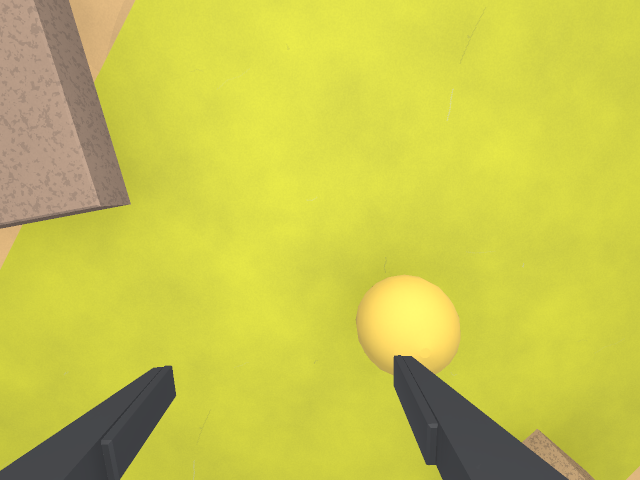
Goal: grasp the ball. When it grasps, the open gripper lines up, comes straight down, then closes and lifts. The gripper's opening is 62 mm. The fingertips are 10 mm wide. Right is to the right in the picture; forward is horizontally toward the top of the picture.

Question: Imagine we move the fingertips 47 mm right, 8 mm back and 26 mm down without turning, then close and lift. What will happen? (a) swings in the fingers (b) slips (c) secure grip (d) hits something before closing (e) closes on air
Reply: b

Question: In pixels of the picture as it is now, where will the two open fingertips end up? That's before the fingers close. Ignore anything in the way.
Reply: [334, 349] and [492, 342]

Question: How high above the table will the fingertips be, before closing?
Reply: 40 mm

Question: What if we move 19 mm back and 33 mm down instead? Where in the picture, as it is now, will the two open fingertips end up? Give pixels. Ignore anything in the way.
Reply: [218, 368] and [368, 361]

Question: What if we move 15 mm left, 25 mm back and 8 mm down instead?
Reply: [146, 433] and [336, 423]

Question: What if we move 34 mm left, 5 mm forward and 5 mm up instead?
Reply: [29, 378] and [270, 367]

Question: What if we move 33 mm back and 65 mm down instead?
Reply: [240, 353] and [355, 348]

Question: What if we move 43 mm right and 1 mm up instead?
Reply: [326, 378] and [541, 368]

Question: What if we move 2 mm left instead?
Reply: [168, 380] and [387, 370]

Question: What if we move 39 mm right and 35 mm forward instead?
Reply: [310, 258] and [541, 249]

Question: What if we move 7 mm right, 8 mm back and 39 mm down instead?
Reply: [238, 335] and [382, 329]
